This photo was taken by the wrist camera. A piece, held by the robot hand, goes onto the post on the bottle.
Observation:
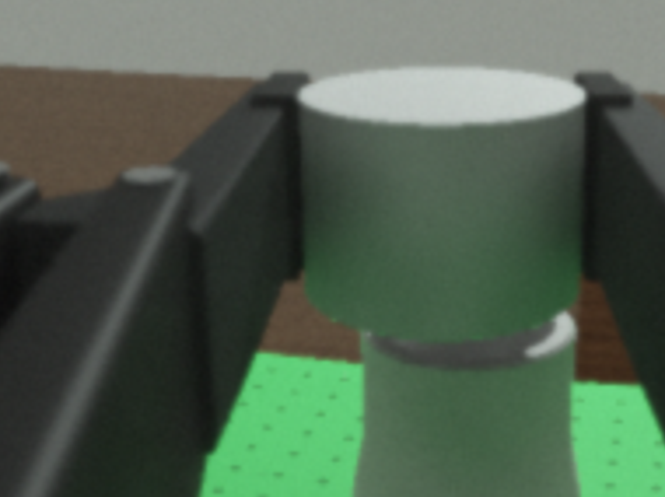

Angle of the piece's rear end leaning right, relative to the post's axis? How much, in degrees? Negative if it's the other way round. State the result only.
0
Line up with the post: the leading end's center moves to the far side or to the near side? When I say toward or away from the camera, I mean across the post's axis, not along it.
far side
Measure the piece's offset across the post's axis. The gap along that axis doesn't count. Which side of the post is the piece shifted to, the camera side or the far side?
The camera side, 9 mm.
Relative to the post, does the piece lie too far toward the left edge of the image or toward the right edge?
It lies too far toward the left edge.
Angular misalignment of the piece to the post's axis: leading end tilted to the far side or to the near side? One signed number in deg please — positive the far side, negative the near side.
0
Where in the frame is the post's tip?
(468,322)
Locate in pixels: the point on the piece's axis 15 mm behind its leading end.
(442,176)
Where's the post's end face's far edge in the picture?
(467,285)
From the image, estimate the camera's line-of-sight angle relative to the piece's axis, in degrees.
69
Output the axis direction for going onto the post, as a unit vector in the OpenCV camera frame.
[0.00, 0.99, 0.12]
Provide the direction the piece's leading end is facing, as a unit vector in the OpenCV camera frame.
[0.00, 0.99, 0.12]
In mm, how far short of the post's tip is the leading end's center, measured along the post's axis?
9 mm
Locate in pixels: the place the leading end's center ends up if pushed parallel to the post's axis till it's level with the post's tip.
(442,349)
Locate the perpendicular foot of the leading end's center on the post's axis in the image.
(468,262)
